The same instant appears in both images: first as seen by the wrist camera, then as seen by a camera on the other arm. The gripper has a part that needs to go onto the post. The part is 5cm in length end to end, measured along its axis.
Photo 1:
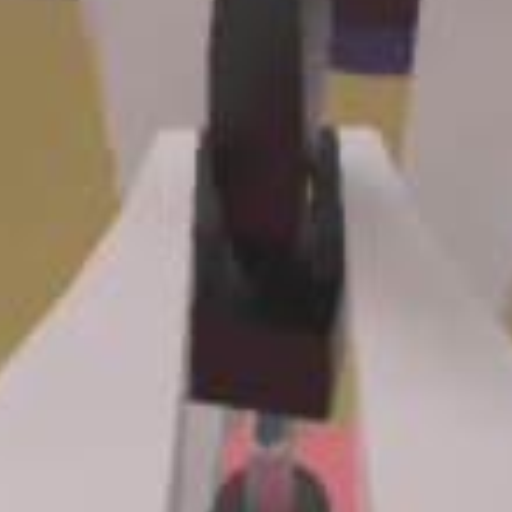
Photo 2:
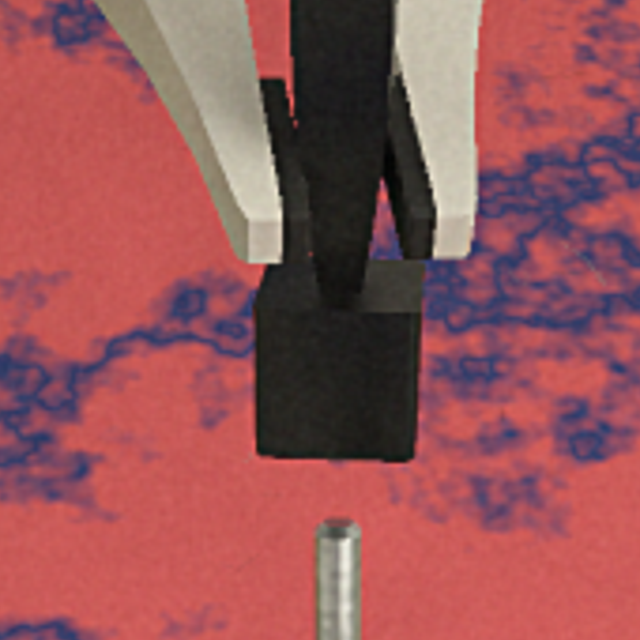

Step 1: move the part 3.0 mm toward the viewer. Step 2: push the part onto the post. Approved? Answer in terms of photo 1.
Not yet. Tilt the part's rear end 11° toward the viewer, pivoting on its leading end. Turn it 3° anticlockwise, as seen from its rear end. Then make that move, and guide it straight on.
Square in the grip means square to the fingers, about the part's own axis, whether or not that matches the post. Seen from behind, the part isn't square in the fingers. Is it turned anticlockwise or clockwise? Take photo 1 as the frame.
clockwise
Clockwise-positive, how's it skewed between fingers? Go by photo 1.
+12°
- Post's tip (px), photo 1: [268, 424]
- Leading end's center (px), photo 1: [270, 348]
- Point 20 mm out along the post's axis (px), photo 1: [266, 306]
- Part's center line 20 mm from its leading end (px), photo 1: [269, 178]
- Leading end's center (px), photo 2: [340, 429]
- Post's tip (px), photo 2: [337, 522]
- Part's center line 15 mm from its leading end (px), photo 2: [342, 229]
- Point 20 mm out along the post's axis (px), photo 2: [336, 261]
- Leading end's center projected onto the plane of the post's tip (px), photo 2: [340, 530]
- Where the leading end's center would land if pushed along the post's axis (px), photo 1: [271, 392]
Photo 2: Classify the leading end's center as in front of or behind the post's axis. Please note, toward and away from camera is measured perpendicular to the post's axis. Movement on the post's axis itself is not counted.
In front
